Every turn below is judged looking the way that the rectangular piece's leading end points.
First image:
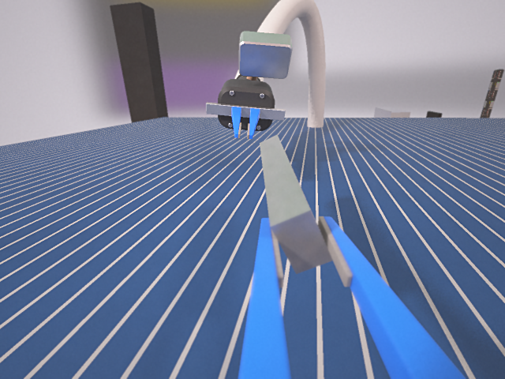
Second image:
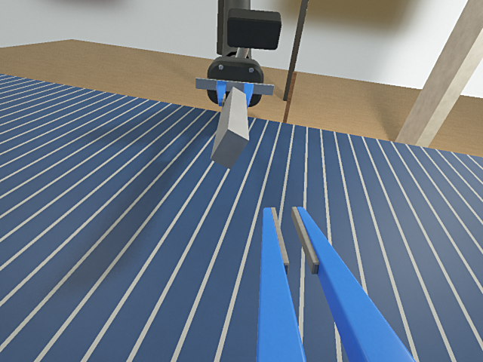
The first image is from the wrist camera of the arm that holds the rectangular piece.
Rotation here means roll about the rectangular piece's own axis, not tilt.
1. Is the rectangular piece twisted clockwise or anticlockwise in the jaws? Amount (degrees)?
Anticlockwise, 25°
